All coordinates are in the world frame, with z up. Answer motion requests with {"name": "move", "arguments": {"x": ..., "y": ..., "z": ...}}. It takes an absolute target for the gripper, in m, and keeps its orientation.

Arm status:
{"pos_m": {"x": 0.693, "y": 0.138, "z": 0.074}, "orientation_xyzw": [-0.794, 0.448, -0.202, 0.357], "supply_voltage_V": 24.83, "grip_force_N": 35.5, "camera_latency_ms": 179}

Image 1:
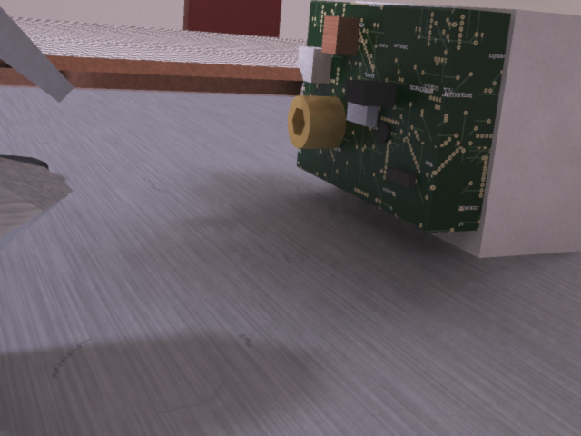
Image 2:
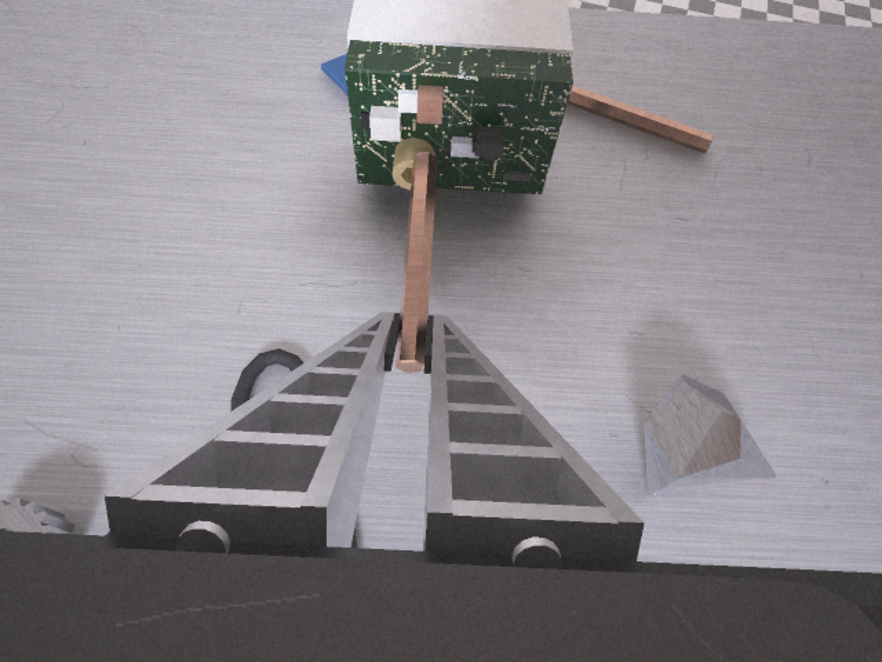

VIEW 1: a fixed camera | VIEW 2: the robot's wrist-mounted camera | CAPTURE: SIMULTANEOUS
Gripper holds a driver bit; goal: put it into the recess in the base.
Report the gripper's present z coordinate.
0.074
